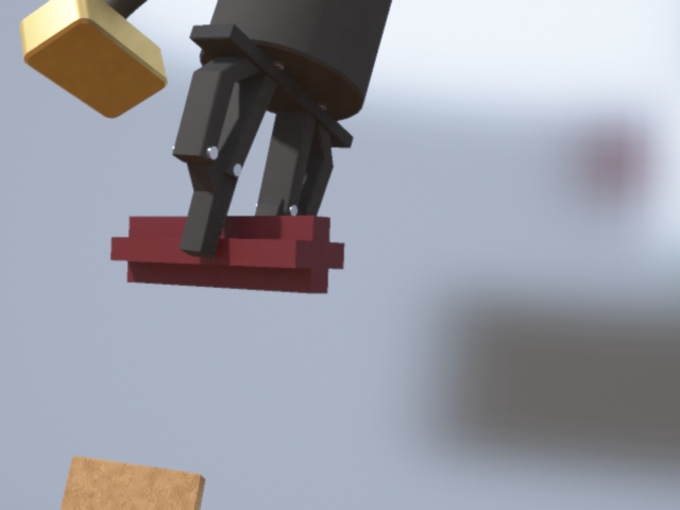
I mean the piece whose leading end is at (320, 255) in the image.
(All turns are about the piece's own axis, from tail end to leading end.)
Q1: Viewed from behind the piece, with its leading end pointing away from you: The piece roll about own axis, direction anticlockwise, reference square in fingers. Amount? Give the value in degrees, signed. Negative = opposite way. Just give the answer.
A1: -18
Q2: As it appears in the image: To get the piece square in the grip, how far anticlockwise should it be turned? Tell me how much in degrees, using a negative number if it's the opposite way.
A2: -18
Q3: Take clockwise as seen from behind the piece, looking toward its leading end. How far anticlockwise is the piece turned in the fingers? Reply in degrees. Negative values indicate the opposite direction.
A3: -18
